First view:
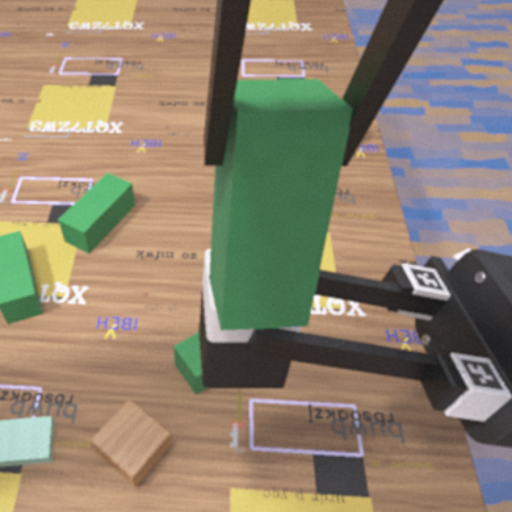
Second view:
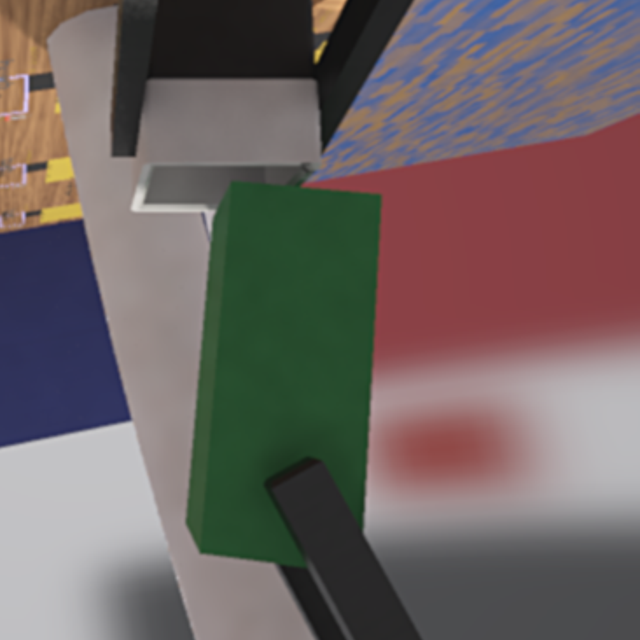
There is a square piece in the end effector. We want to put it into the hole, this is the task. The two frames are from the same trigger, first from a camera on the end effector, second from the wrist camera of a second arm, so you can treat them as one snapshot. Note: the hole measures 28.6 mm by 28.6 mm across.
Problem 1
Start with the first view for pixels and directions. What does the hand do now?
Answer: Tilt the square piece's rear end 3° right and 6° toward the camera, pivoting on its leading end. Twist it 3° clockwise, as seen from its rear end. Shift the square piece 2.2 mm left and 15.3 mm away from the camera. Then guide it straight in.
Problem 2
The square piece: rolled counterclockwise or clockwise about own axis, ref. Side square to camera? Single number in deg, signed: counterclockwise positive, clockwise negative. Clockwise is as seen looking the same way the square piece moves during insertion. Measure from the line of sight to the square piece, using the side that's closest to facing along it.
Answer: +16
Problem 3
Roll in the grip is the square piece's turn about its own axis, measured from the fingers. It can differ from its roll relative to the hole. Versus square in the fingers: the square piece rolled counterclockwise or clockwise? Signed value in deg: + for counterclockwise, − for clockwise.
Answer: +5
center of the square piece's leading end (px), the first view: [255, 301]
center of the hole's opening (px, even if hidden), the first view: [253, 278]
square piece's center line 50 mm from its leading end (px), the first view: [272, 162]
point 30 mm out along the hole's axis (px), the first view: [264, 210]
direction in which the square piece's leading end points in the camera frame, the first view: [0.00, 0.82, 0.58]
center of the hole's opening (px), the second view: [216, 189]
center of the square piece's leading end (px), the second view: [288, 207]
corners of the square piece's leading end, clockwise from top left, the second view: [231, 180], [382, 193], [335, 229], [212, 217]
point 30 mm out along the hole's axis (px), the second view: [221, 333]
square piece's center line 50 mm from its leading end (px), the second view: [270, 447]
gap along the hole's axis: 3.2 mm
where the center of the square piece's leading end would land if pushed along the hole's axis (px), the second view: [287, 192]
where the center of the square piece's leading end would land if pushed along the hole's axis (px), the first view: [254, 307]
